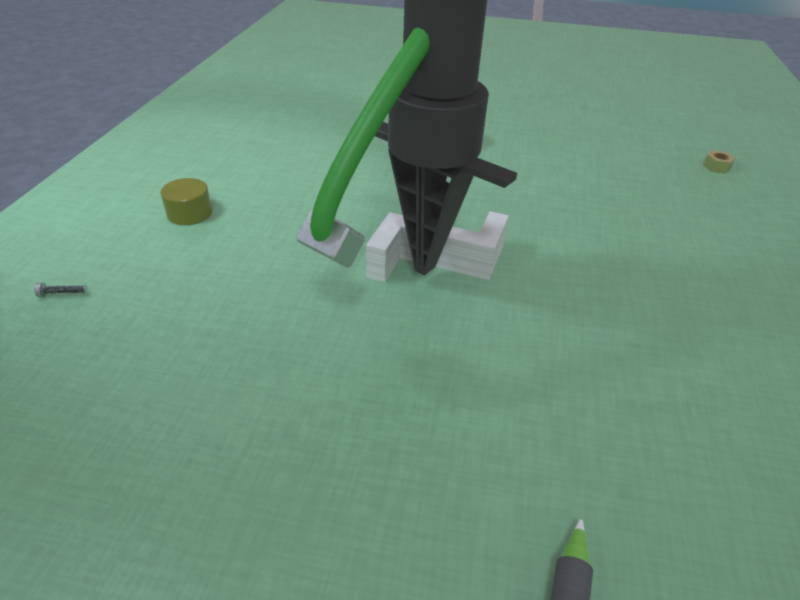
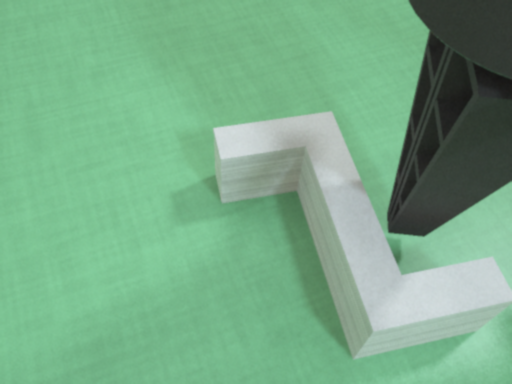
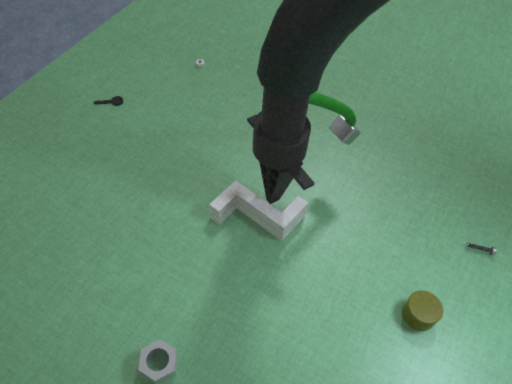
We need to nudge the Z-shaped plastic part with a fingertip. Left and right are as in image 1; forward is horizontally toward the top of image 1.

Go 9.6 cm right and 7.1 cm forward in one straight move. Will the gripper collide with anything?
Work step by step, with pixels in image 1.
Path of the gripper's tip: (425, 269) to (527, 223)
Height above the table: 1.2 cm to 1.2 cm
After 1.0 cm, a finger hits the Z-shaped plastic part at (433, 234).
Answer: Yes.
